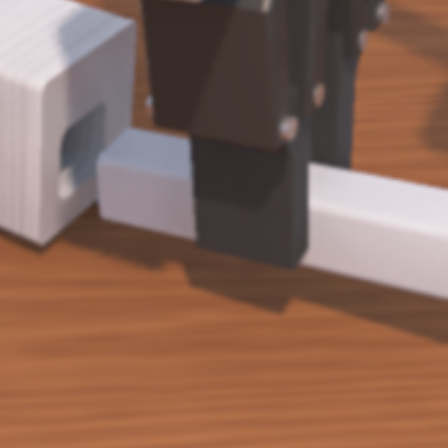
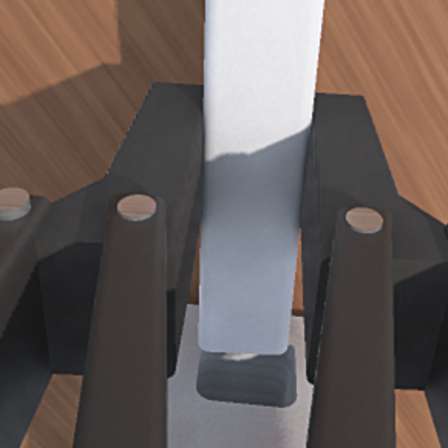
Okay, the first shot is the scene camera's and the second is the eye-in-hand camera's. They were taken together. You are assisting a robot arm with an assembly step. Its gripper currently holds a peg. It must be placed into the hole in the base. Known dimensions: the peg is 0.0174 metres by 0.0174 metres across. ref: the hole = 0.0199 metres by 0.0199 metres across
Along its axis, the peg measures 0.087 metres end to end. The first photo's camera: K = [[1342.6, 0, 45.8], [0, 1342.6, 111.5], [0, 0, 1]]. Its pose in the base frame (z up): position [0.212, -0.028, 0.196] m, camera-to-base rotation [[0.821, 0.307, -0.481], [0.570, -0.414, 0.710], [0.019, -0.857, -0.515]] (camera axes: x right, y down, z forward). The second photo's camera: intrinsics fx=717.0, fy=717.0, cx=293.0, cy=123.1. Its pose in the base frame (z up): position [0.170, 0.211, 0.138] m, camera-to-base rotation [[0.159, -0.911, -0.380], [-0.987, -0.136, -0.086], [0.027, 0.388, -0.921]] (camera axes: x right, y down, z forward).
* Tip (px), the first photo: (114, 172)
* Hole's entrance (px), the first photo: (83, 150)
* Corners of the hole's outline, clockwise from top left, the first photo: (60, 133), (107, 97), (103, 167), (58, 204)
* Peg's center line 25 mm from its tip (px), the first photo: (210, 193)
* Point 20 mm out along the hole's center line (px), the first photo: (155, 178)
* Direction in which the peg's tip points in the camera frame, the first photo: [-0.86, -0.17, 0.48]
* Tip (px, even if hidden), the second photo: (244, 322)
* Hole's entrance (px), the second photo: (247, 367)
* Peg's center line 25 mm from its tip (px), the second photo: (250, 224)
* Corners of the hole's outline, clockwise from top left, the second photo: (203, 330), (294, 340), (297, 409), (193, 398)
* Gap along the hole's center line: 7.8 mm
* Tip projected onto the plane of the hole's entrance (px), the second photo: (239, 352)
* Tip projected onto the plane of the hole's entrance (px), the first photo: (86, 161)

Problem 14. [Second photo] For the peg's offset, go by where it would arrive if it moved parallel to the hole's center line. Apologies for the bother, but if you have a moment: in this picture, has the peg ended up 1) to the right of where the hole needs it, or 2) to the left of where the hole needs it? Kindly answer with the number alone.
2

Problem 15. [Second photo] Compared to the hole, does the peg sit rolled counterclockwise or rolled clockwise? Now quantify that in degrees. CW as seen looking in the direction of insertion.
0 degrees

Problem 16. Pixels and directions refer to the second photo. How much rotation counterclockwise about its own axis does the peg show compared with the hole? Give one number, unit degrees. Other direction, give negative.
0

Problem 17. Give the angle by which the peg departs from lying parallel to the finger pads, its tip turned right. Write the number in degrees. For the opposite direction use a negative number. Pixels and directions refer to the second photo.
0

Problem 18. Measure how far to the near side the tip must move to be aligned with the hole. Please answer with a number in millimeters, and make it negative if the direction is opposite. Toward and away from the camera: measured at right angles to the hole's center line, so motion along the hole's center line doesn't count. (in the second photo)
3.9

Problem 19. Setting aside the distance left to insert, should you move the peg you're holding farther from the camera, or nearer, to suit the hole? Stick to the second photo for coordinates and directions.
Nearer

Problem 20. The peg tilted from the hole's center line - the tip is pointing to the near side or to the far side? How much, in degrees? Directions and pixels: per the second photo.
Far side, 7 degrees

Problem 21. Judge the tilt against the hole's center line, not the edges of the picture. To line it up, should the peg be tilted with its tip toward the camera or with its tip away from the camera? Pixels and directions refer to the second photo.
Tilt it 7° with its tip toward the camera.
